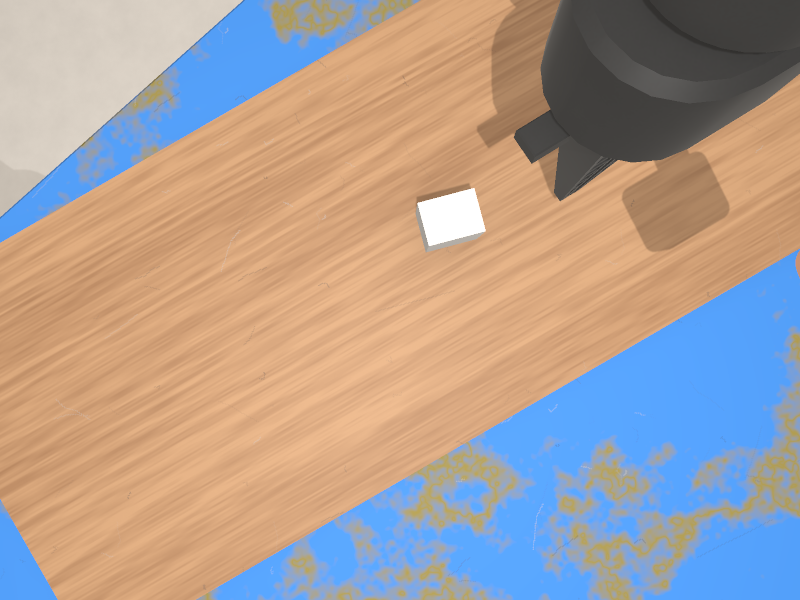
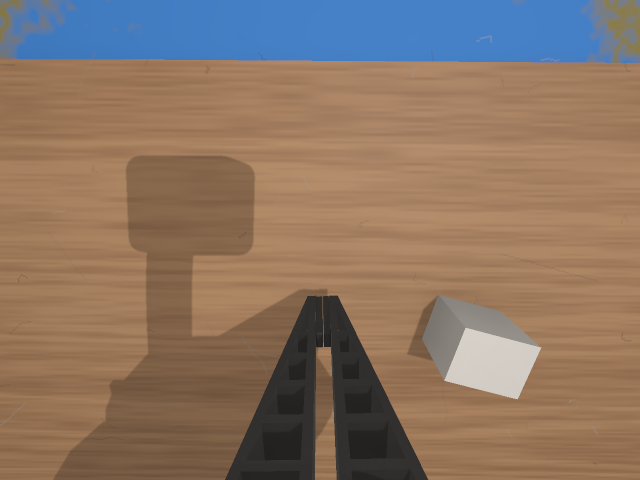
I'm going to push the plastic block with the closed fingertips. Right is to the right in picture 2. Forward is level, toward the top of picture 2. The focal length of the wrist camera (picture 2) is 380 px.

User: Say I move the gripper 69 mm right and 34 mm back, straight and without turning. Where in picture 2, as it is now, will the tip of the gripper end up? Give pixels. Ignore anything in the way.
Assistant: (493, 380)

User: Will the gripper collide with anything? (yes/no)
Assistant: yes

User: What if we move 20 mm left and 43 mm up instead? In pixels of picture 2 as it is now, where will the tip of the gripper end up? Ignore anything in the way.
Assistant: (251, 362)

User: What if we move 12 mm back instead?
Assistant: (322, 330)

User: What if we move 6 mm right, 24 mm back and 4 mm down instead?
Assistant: (338, 352)

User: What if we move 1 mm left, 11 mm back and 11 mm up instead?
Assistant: (320, 343)
